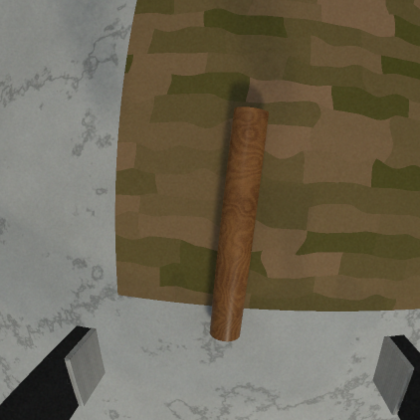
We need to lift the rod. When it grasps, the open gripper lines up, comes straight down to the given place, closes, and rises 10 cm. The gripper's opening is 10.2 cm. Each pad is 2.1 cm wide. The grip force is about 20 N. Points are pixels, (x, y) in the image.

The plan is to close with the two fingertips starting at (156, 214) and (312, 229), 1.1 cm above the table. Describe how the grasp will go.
It's held firmly, and lifts cleanly.
